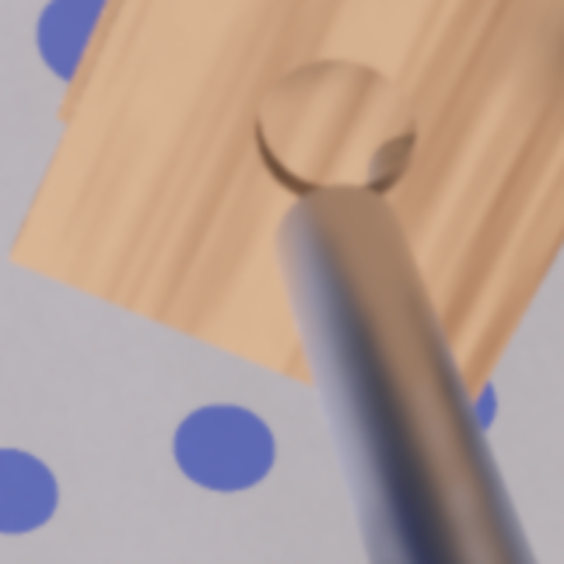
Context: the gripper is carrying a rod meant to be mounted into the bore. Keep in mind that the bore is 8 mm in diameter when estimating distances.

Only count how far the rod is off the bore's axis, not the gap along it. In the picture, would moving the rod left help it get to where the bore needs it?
Yes
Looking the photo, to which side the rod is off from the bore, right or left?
Right
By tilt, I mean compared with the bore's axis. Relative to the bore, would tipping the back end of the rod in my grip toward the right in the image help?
No
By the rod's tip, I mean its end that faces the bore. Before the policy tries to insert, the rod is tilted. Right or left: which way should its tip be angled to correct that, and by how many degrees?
Right, 12 degrees
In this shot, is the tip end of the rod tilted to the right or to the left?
It's tilted to the left.
